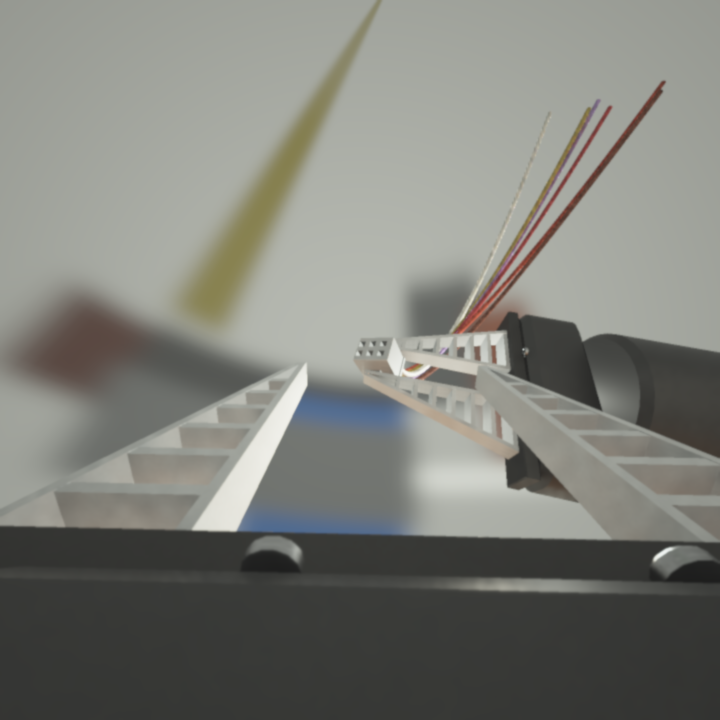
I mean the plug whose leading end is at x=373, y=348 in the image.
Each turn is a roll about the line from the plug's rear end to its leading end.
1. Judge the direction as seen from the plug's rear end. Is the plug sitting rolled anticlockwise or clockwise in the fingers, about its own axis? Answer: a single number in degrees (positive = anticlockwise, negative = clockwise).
+5
